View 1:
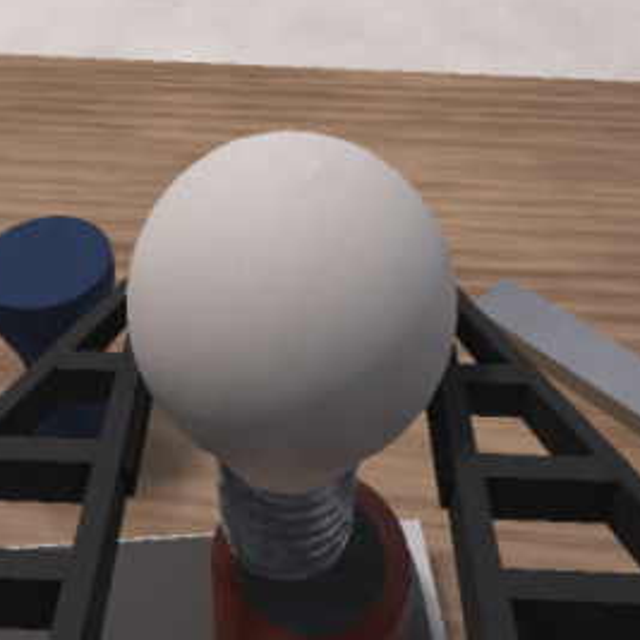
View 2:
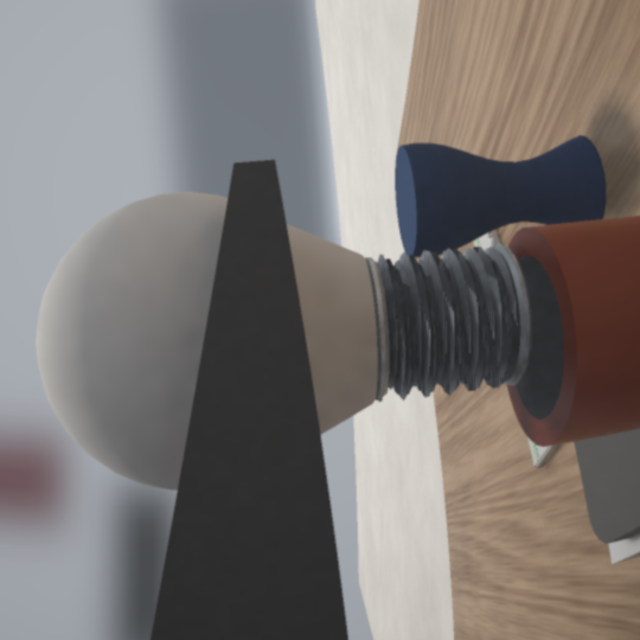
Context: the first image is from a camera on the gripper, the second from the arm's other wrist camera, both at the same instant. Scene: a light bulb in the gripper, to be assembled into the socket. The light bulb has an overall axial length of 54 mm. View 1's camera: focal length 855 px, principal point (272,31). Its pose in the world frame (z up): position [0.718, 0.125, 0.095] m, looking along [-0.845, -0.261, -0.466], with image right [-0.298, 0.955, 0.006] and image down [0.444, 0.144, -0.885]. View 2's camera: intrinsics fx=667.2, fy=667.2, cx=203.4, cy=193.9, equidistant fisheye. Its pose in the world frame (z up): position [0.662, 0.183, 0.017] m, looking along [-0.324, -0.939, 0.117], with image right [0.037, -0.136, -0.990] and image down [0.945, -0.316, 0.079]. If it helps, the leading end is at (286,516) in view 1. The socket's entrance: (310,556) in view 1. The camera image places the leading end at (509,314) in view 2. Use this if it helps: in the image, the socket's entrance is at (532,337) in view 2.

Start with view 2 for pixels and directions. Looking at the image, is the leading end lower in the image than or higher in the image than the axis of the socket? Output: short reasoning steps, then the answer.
Leading end at (509,314), socket at (532,337)
Gap along the axis ≈ 1.0 mm
Pushed straight in, it lands at (517,313)
Its miss has a component of 25.5 px up in the image
Scale that way ≈ 8.83 px/mm
Offset = 25.5 / 8.83 = 2.9 mm
Answer: higher
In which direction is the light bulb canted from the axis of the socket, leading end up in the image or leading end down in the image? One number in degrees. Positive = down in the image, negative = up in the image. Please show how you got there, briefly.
Leading end at (509,314)
50 mm back along its center line: (82,345)
If it were straight, that would be at (82,345)
The difference has a component of 0.0 px down in the image
At about 8.42 px/mm, that's 0.0 / 8.42 = 0.0 mm
Its back end leans asin(0.0 / 50) = 0° that way
Answer: 0
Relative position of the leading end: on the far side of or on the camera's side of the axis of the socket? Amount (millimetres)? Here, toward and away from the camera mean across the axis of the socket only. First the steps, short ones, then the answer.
View 2: leading end at (509,314), socket at (532,337)
View 1: leading end at (286,516), socket at (310,556)
Let g be the gap along the axis, d the offset away from view 2's camera, and s the offset downward in view 2
s ≈ -2.9 mm
In view 2 it looks 2.5 mm out along the axis: 0.94 g + 0.35 d + 0.01 s = 2.5
In view 1 it looks -3.3 mm across the axis (right is positive): -0.95 d - 0.3 s = -3.3
Solving: g = 1.1 mm, d = 4.4 mm
Answer: far side, 4.4 mm
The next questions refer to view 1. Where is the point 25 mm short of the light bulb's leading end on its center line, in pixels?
(289,377)
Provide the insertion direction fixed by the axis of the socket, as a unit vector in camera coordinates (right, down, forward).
[-0.01, 0.88, 0.47]
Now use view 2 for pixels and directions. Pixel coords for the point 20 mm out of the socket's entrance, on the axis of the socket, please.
(354,356)
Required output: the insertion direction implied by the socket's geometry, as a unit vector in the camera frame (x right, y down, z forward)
[0.99, -0.08, -0.12]
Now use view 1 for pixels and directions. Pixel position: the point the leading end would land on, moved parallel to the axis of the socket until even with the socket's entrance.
(286,521)
